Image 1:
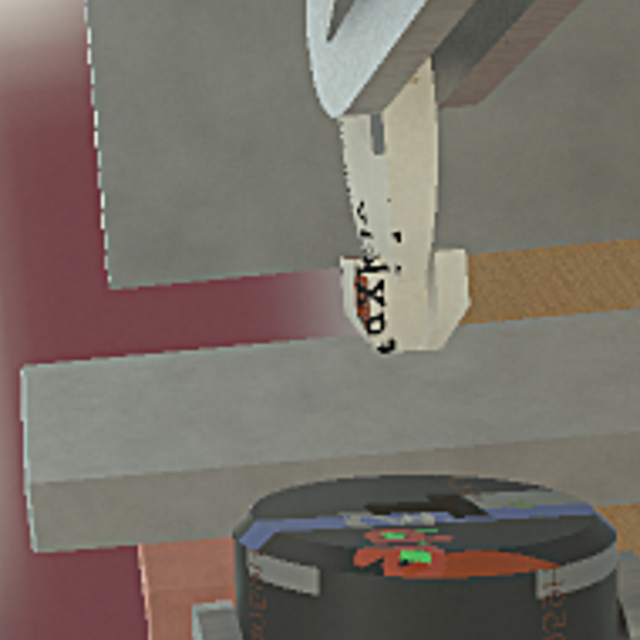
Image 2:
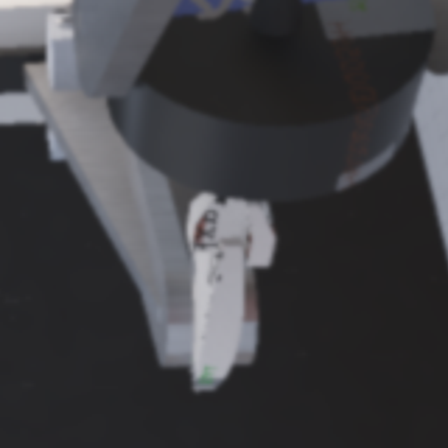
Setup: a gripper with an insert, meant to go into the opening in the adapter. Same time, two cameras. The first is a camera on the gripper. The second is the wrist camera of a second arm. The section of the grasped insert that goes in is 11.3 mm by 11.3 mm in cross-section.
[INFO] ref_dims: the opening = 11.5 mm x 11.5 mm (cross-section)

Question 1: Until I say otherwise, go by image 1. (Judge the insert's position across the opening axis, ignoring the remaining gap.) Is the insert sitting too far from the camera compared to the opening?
No

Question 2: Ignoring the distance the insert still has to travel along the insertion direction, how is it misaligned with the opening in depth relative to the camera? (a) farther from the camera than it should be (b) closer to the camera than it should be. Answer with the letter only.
b

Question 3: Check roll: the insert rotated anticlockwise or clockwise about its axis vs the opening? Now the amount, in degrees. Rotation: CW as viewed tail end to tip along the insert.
3° anticlockwise

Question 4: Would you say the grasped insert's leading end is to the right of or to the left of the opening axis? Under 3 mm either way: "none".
none

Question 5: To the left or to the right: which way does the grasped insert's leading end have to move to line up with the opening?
Right

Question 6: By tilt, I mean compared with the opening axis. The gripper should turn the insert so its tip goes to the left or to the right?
So the tip goes to the left.

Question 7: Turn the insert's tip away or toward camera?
away

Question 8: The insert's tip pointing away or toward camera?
toward
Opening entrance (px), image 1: (421, 507)
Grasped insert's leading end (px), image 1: (404, 349)
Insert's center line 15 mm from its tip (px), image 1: (393, 215)
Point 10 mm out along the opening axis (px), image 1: (419, 419)
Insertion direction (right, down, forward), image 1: [0.06, 0.99, 0.13]
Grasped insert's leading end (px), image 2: (235, 190)
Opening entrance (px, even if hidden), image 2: (261, 106)
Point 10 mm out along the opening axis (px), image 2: (253, 155)
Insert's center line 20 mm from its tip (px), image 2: (218, 278)
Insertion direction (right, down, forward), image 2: [-0.11, -0.62, -0.78]
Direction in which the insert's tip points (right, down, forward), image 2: [-0.06, -0.66, -0.75]
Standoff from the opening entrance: 18 mm
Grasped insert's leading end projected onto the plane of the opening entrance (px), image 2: (247, 104)
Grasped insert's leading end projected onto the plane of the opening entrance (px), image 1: (407, 509)

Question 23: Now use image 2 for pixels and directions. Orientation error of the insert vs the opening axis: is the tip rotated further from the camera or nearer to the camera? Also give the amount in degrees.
3° further

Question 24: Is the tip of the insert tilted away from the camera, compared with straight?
Yes
